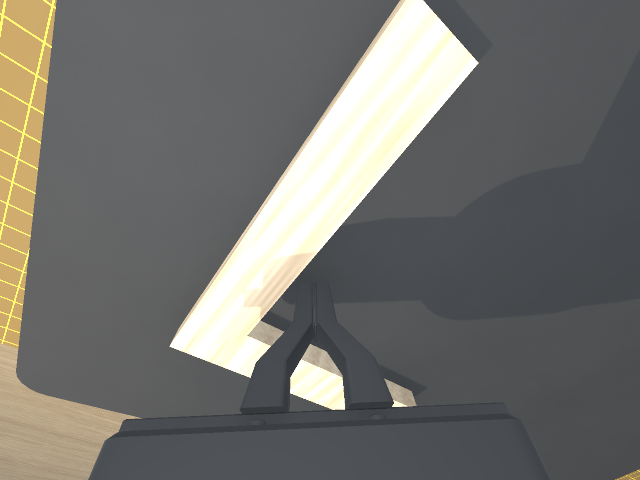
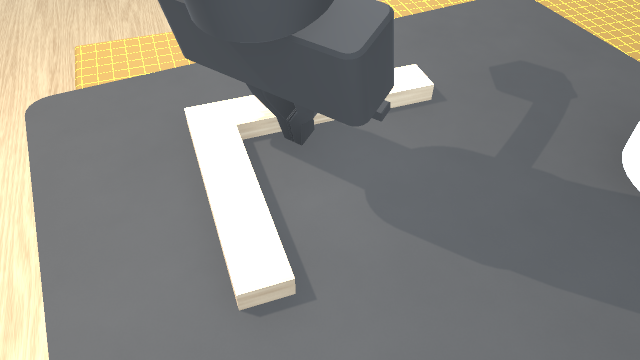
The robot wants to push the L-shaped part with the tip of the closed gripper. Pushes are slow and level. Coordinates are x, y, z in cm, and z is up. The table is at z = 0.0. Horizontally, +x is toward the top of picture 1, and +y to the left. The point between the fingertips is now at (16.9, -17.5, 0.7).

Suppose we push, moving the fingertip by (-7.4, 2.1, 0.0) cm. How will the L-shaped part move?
It slides along with almost no turn.

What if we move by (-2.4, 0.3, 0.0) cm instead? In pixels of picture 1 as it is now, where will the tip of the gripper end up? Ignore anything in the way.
(308, 329)
